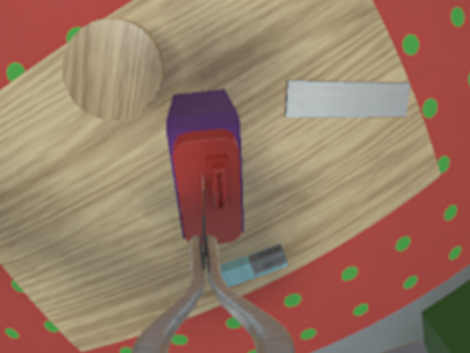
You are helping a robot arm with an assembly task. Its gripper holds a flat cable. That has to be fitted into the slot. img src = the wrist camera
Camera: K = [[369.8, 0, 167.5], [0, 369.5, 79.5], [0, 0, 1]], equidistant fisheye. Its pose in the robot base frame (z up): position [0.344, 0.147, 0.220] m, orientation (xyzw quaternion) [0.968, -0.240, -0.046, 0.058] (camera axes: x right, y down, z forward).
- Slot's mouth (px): [220, 191]
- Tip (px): [202, 191]
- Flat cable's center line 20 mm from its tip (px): [203, 223]
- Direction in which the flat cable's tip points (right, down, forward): [0.07, -0.32, 0.95]
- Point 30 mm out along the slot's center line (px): [227, 244]
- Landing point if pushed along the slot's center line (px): [202, 190]
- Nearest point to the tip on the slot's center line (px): [220, 192]

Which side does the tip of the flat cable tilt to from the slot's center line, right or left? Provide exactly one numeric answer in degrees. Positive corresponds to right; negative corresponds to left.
+2

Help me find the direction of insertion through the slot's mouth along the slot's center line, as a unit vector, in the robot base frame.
[0.09, 0.22, -0.97]

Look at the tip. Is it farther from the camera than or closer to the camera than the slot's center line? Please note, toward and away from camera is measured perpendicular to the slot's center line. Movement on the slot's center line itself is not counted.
Closer

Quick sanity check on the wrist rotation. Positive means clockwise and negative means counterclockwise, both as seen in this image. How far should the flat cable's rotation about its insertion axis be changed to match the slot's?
-6°

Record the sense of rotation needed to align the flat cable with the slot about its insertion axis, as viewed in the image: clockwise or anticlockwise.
anticlockwise

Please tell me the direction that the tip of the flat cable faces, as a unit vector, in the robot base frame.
[0.09, 0.16, -0.98]

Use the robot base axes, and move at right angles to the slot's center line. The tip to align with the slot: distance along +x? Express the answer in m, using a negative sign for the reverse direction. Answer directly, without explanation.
+0.0061

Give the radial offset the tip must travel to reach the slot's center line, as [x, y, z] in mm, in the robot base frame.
[6.1, -3.8, -0.3]
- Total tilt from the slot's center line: 3°
